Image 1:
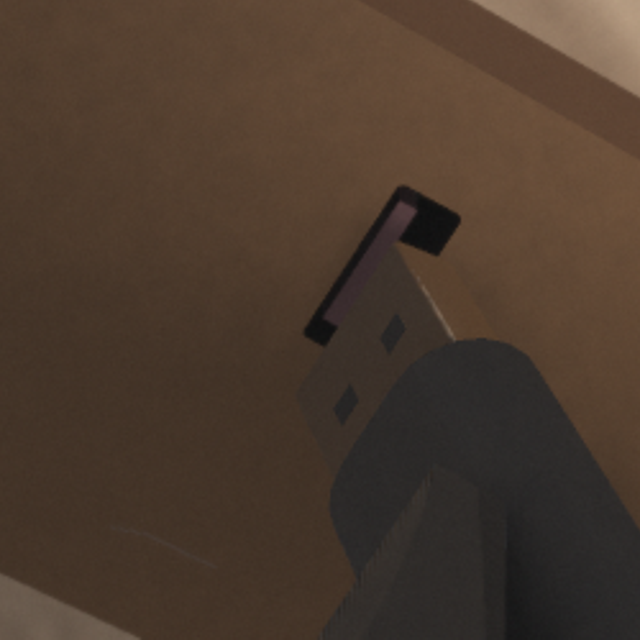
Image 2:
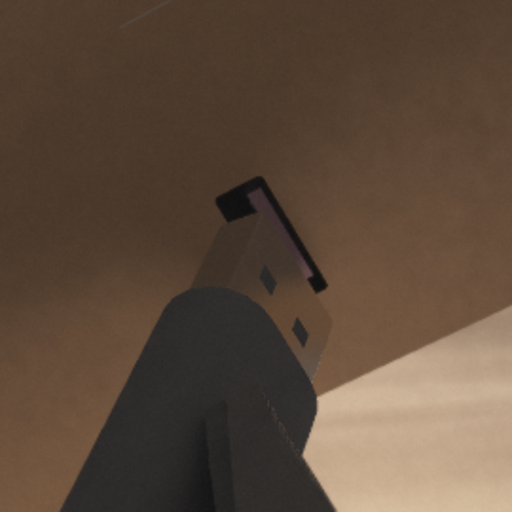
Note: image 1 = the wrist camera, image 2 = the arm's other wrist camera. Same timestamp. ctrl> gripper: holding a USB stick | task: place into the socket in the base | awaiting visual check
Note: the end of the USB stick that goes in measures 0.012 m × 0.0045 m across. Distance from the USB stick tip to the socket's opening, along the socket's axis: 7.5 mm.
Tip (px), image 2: [277, 273]
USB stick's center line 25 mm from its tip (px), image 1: [512, 591]

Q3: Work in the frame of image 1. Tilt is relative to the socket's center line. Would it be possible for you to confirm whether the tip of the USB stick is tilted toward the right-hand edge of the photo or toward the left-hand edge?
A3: It is tilted toward the left-hand edge.

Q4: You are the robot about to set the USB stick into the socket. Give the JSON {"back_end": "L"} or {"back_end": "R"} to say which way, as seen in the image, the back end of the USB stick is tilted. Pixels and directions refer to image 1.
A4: {"back_end": "R"}
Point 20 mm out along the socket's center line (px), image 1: [396, 427]

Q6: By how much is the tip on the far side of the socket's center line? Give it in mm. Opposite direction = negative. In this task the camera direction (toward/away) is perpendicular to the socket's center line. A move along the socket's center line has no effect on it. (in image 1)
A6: -0.1

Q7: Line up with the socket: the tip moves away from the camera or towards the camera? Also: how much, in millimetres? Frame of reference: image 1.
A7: Away, 0.1 mm
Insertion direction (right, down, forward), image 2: [0.08, -0.29, 0.95]
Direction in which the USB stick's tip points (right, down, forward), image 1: [-0.37, -0.40, 0.84]
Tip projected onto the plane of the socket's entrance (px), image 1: [367, 276]

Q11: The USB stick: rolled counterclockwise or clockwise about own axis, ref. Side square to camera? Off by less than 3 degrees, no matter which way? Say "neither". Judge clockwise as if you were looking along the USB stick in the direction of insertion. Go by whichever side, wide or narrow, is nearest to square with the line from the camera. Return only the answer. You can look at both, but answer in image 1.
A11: Counterclockwise
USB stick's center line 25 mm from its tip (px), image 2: [191, 476]
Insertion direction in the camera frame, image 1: [-0.12, -0.28, 0.95]
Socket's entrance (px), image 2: [271, 243]
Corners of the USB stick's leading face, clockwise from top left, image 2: [219, 224], [264, 208], [335, 323], [290, 336]

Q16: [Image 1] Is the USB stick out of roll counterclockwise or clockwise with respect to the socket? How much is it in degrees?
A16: 0 degrees
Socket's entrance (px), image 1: [382, 276]
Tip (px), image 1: [371, 327]

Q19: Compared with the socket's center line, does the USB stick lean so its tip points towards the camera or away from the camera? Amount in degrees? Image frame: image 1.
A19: Towards, 10 degrees

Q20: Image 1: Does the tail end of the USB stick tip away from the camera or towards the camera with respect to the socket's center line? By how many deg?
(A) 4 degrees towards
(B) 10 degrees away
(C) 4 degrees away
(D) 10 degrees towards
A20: B
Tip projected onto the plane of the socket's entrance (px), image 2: [277, 235]
